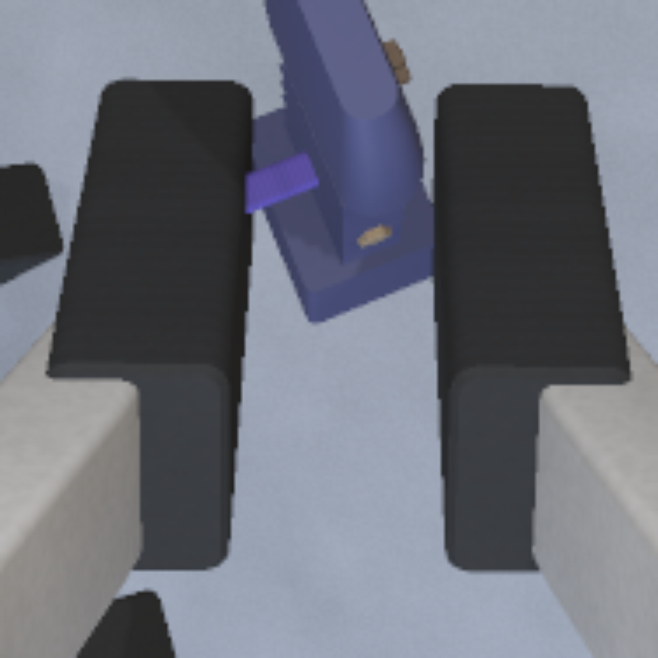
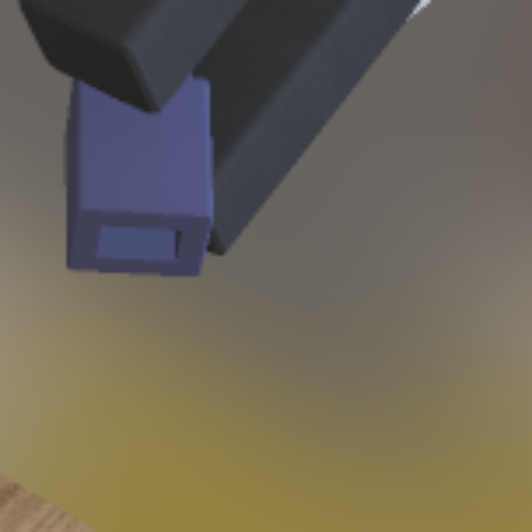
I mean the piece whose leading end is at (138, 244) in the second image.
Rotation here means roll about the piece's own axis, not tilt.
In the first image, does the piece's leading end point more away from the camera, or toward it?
away
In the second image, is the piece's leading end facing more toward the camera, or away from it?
toward
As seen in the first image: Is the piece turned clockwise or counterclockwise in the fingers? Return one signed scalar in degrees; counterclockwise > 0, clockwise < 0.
23
